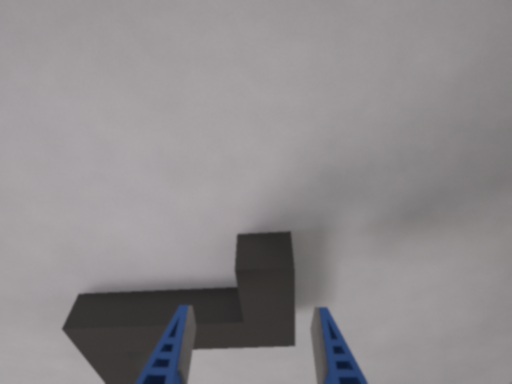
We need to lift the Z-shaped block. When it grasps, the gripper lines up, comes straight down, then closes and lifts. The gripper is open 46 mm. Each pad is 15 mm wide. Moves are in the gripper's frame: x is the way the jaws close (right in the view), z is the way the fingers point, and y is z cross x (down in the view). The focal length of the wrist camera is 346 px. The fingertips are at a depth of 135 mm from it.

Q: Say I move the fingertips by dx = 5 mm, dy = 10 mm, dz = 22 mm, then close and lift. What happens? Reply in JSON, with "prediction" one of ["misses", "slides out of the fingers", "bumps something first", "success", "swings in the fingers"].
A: {"prediction": "success"}

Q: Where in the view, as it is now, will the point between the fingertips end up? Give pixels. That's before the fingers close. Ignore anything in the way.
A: [265, 286]

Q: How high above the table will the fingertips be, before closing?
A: 16 mm

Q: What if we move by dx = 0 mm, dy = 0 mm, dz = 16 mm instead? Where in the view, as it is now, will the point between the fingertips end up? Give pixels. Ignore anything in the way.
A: [253, 284]

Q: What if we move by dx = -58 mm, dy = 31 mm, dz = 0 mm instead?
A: [123, 353]

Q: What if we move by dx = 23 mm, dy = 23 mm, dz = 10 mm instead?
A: [302, 324]

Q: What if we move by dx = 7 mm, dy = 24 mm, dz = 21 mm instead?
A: [267, 305]

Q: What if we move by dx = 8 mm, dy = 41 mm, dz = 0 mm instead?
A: [268, 365]

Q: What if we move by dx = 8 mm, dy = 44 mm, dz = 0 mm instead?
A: [270, 369]

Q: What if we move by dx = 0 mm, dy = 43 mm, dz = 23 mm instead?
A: [253, 323]
